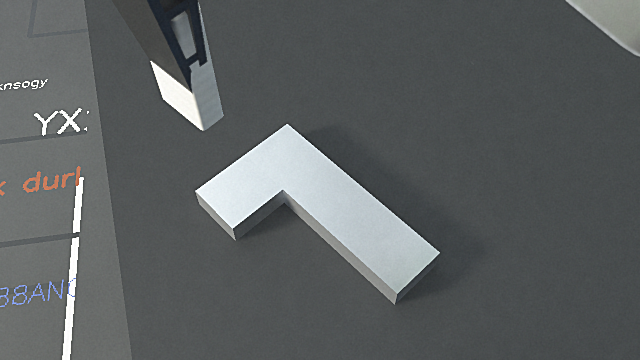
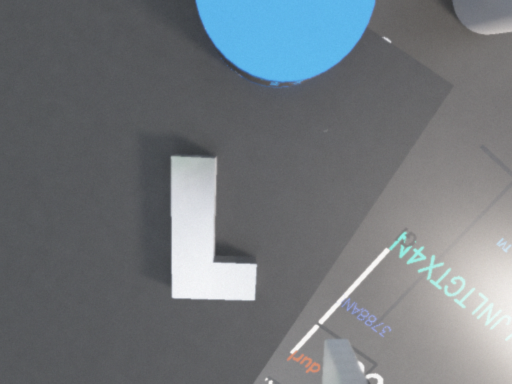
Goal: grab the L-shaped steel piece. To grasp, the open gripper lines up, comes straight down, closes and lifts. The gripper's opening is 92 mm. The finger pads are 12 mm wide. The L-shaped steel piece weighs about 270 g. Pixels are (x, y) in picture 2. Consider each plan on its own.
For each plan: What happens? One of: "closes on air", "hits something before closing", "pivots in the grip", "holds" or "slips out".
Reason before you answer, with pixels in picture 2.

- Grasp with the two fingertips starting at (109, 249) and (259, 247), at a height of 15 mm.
Way in: clear.
Between the pads: nothing. They close 4 mm short of it.
Answer: closes on air

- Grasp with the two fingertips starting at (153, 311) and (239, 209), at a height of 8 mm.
Way in: clear.
The fingers overlap it by 3 mm from their tips.
Width at the pads: 54 mm
Once gripped, the pads press on it about 20° from head-on.
Weight: about 270 g
Center of mass: (203, 240), 18 mm horizontally from the middle of where it's gripped
The pads can hold that.
Answer: holds

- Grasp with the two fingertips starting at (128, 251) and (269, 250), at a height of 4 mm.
Way in: clear.
The fingers overlap it by 7 mm from their tips.
Width at the pads: 26 mm
Once gripped, the pads press on it about 5° from head-on.
Weight: about 270 g
Center of mass: (203, 240), 9 mm horizontally from the middle of where it's gripped
The pads can hold that.
Answer: holds

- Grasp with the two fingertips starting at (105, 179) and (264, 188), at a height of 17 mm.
Way in: clear.
Between the pads: nothing. They close 6 mm short of it.
Answer: closes on air

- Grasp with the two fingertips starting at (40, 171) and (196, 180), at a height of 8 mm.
Way in: a finger hits the L-shaped steel piece at (204, 193).
Answer: hits something before closing
